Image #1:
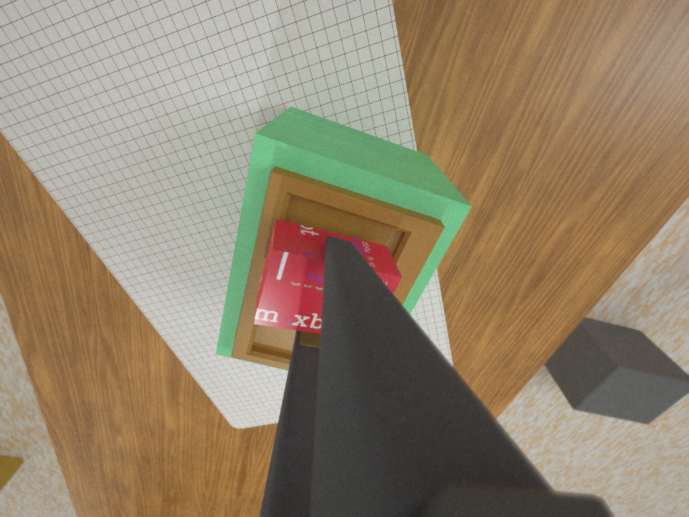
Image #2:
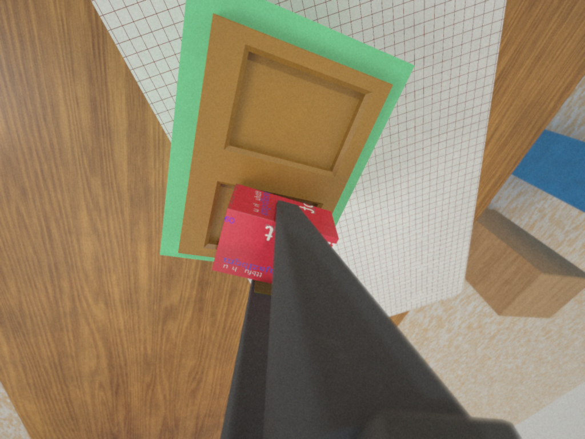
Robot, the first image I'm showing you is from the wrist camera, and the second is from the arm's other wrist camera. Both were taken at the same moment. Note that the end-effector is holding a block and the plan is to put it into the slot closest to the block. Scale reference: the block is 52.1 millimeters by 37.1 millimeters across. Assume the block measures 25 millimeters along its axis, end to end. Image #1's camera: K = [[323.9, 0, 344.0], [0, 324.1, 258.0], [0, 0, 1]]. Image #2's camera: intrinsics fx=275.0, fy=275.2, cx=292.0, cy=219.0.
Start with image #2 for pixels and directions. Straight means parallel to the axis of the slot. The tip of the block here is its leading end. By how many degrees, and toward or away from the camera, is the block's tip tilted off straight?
3 degrees, away from the camera.
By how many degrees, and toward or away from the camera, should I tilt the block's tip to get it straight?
3 degrees, toward the camera.
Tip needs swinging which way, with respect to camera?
Toward the camera.
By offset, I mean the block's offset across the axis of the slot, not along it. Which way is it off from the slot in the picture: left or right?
Right
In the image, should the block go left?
Yes
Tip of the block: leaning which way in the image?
Right
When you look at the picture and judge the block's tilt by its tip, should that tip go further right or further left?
The tip should go further left.
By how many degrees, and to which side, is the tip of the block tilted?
8° to the right
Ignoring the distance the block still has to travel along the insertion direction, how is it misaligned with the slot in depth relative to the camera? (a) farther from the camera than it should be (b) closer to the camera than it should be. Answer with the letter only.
b
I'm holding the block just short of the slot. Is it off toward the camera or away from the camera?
It's off toward the camera.
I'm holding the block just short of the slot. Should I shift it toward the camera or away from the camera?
I should shift it away from the camera.
